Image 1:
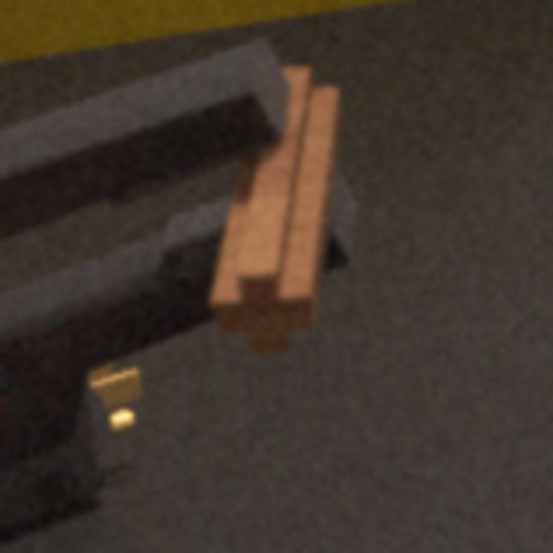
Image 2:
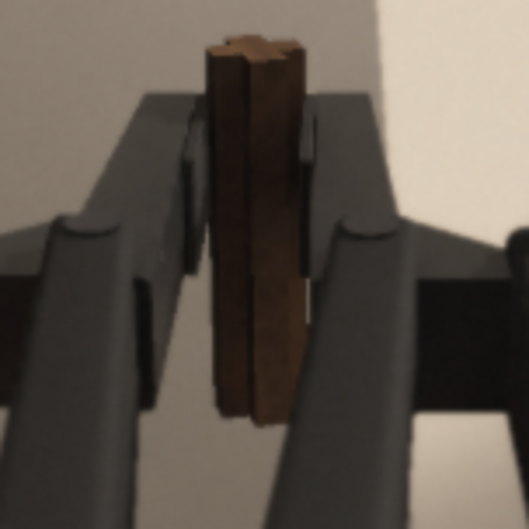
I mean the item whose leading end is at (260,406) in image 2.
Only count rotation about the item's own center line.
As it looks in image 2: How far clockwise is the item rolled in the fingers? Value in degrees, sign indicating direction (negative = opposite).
-19
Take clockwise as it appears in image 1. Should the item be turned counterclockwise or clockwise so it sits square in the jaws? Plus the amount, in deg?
19° counterclockwise
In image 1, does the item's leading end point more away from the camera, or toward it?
Toward
